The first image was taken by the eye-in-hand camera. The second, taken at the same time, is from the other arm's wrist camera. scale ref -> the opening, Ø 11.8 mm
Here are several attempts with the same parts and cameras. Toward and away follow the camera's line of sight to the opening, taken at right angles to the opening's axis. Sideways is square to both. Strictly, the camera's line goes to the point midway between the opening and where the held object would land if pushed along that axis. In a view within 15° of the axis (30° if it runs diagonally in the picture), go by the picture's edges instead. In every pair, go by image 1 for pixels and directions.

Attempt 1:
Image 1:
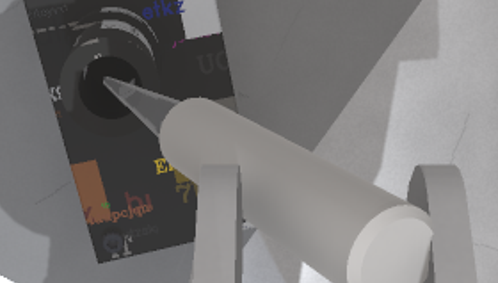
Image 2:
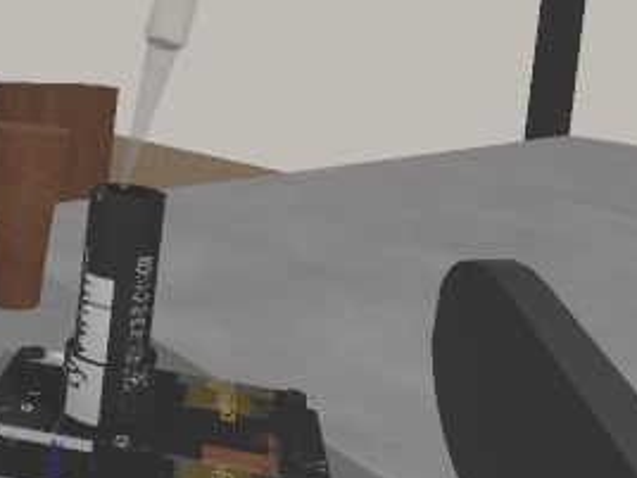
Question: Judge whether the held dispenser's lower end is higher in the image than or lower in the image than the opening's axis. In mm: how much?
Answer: 1 mm higher
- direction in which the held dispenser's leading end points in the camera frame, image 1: [-0.49, -0.37, 0.79]

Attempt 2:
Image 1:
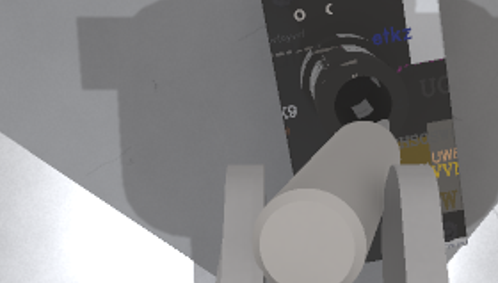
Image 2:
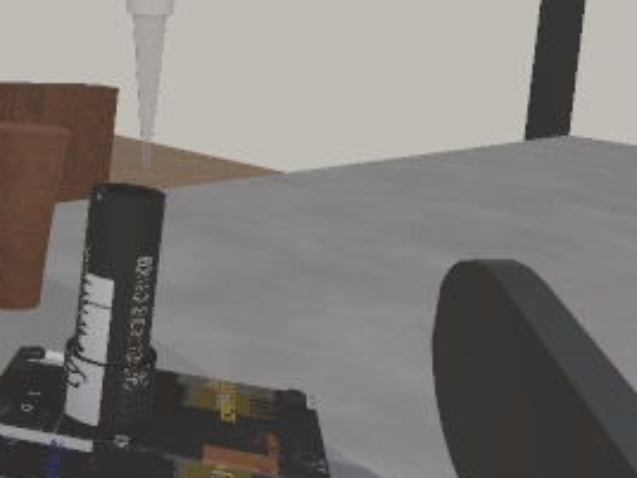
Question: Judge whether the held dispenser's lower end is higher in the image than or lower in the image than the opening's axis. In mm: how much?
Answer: 3 mm lower
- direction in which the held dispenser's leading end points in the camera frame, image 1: [0.21, -0.28, 0.94]

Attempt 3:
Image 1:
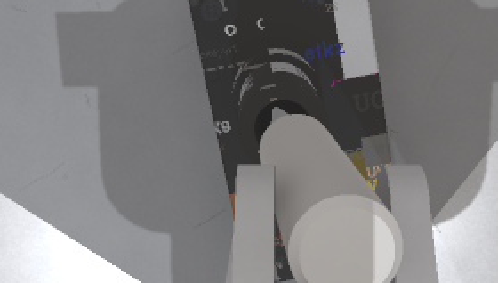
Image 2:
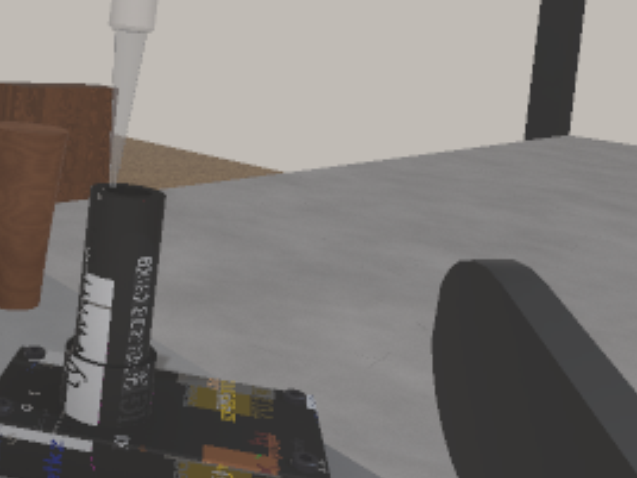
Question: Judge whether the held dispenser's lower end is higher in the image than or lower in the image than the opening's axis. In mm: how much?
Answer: 4 mm higher
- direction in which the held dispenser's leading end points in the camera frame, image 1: [-0.08, -0.31, 0.95]

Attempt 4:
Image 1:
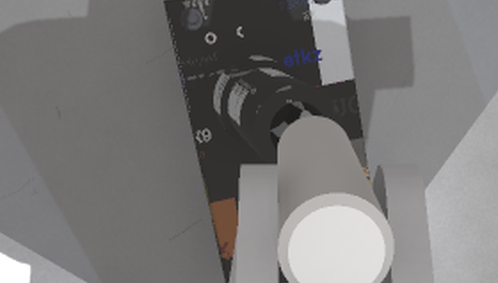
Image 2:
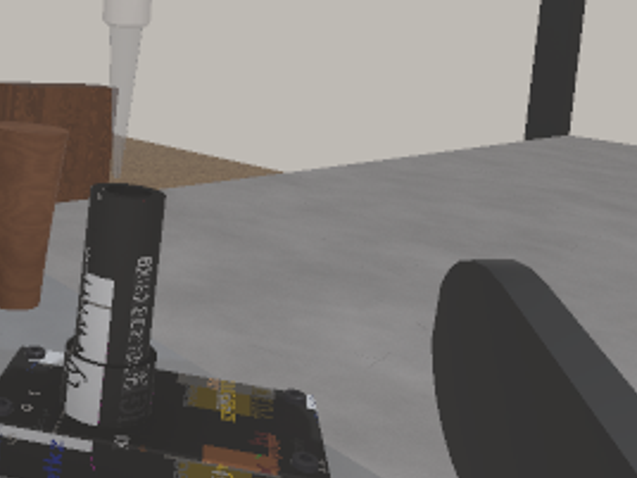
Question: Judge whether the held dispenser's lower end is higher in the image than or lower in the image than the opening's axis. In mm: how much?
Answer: 4 mm higher
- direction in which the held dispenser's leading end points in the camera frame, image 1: [0.00, -0.31, 0.95]

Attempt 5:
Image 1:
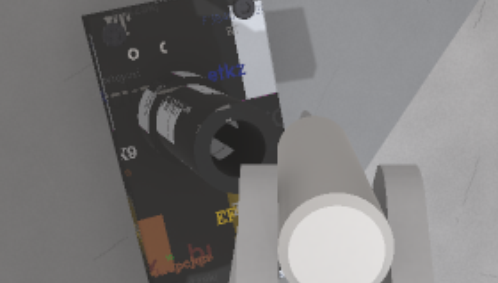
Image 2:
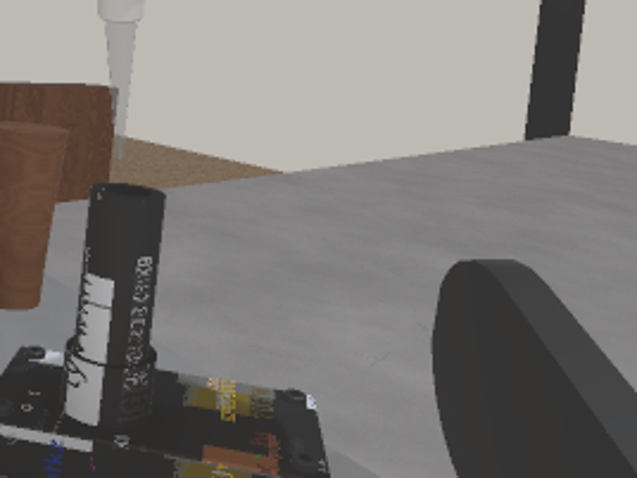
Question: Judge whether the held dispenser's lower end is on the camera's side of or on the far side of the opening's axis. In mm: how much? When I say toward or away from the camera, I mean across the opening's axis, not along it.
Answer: 8 mm to the far side
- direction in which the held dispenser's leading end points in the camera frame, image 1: [0.00, -0.31, 0.95]
